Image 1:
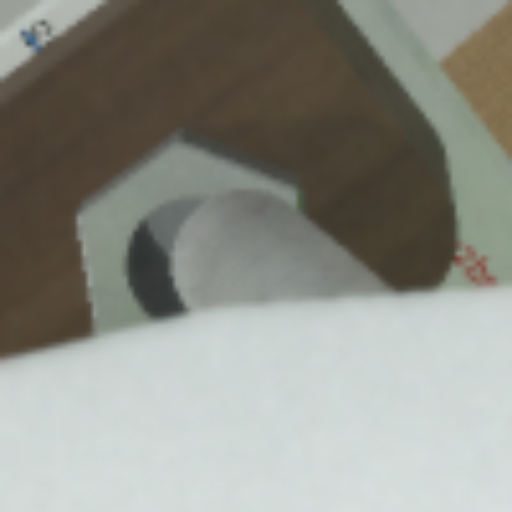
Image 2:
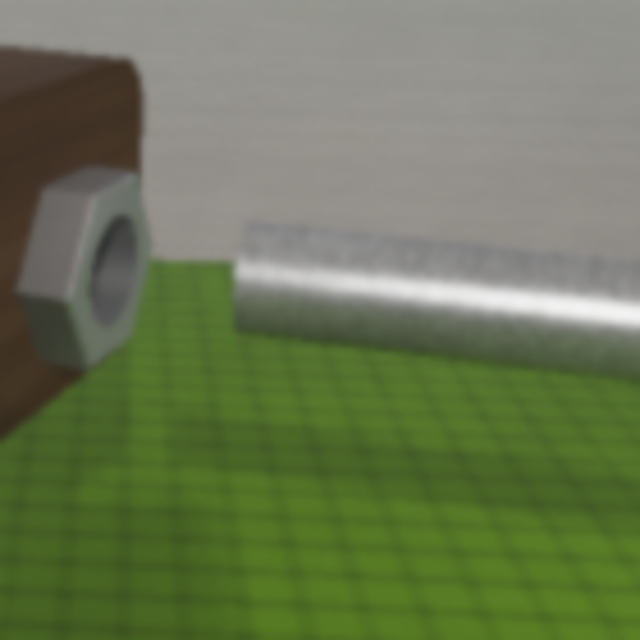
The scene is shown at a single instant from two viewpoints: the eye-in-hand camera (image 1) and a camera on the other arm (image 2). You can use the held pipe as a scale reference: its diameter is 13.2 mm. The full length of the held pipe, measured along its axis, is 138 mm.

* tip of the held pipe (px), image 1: (245, 263)
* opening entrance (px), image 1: (197, 266)
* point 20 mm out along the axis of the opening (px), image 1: (185, 319)
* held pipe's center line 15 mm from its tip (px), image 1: (265, 284)
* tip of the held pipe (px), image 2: (243, 277)
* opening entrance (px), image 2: (114, 270)
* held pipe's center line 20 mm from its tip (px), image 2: (420, 297)
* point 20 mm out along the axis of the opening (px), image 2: (279, 300)
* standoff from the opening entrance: 13.6 mm
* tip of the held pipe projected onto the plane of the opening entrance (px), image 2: (135, 258)
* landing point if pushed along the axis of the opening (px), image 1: (250, 229)

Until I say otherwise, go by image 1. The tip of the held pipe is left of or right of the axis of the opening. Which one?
right

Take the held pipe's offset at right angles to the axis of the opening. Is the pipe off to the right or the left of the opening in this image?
The right

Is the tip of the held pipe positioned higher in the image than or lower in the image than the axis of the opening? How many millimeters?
3.4 mm higher

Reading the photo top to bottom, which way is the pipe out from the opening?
Toward the top

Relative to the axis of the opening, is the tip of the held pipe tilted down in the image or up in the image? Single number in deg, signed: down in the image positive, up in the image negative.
6

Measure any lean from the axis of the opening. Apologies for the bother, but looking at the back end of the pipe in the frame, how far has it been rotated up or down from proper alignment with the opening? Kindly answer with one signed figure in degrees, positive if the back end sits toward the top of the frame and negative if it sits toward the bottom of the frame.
+6°
